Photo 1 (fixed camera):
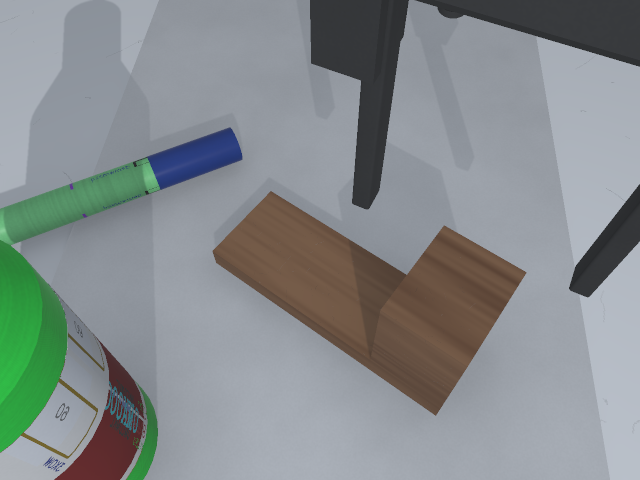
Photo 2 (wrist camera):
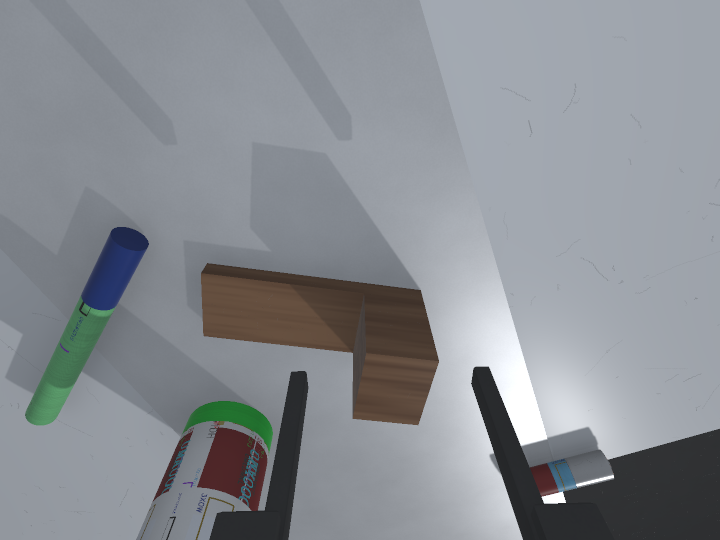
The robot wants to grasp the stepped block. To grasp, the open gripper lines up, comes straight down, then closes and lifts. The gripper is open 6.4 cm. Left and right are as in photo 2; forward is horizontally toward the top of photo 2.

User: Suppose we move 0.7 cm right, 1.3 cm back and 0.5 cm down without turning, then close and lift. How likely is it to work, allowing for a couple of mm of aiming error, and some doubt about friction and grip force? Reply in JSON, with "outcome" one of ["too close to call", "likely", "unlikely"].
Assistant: {"outcome": "unlikely"}

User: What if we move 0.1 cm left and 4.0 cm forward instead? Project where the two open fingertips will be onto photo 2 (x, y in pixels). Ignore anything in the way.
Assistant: (298, 293) and (485, 288)

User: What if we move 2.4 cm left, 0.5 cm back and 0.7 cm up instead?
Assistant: (243, 402) and (412, 398)

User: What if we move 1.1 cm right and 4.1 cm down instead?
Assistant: (340, 316) and (474, 313)

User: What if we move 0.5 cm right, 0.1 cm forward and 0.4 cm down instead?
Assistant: (319, 371) and (481, 366)
